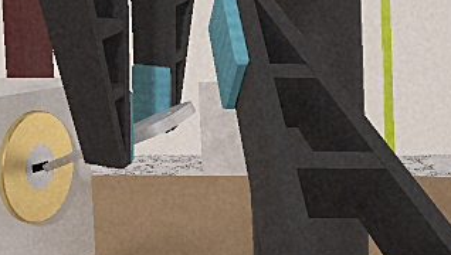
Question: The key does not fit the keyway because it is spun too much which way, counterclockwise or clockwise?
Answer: counterclockwise

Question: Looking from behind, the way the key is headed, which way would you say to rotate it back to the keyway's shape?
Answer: Clockwise.

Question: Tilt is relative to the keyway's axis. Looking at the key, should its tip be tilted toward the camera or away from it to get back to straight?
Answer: toward

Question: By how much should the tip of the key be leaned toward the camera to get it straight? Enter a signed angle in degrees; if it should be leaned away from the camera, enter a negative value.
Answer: 5°

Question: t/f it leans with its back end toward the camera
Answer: true

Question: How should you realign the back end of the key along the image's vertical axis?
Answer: Tilt it down

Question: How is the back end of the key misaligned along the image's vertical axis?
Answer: Tilted up
